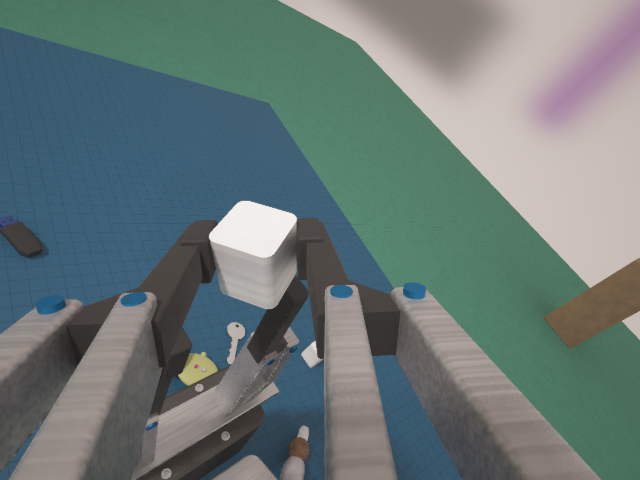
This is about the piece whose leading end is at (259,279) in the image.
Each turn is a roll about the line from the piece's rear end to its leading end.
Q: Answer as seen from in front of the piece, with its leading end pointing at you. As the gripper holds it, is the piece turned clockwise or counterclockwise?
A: counterclockwise
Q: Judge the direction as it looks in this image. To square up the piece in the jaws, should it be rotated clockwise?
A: no
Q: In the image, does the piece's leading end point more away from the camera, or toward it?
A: away
